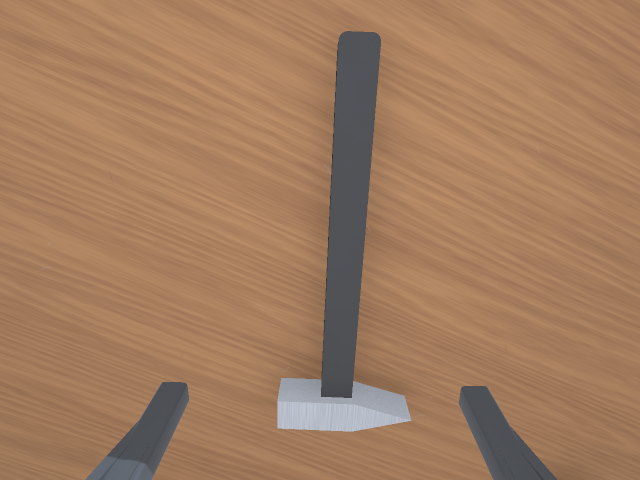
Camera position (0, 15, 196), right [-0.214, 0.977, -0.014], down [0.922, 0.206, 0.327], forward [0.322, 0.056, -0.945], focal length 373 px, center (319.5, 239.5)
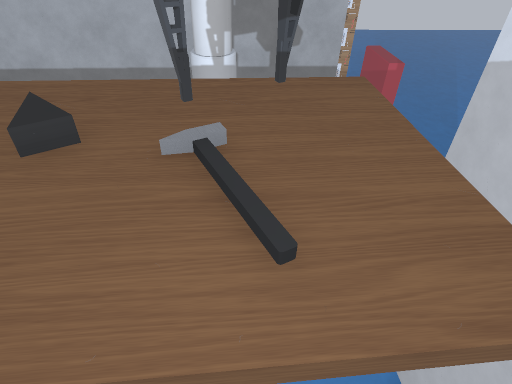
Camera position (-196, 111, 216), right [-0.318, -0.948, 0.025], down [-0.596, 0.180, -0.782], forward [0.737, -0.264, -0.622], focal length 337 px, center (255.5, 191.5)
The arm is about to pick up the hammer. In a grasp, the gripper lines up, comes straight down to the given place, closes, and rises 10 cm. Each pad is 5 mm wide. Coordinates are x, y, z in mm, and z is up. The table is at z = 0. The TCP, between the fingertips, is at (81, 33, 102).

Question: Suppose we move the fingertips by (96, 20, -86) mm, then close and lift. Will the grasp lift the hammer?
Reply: No
